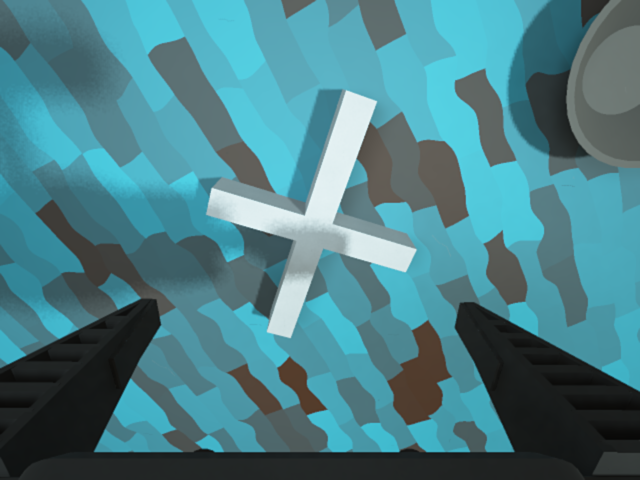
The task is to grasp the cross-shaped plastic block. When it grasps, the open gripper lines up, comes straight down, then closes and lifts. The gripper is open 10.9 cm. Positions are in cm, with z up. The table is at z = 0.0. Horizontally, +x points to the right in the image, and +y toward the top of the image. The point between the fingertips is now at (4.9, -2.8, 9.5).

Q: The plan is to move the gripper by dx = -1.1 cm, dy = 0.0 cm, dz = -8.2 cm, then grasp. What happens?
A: A finger hits the cross-shaped plastic block on the way in.

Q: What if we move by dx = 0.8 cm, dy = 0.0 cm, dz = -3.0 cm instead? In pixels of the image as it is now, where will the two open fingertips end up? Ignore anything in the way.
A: (204, 270) and (449, 274)

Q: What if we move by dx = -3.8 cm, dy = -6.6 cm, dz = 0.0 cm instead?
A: (99, 437) and (348, 438)
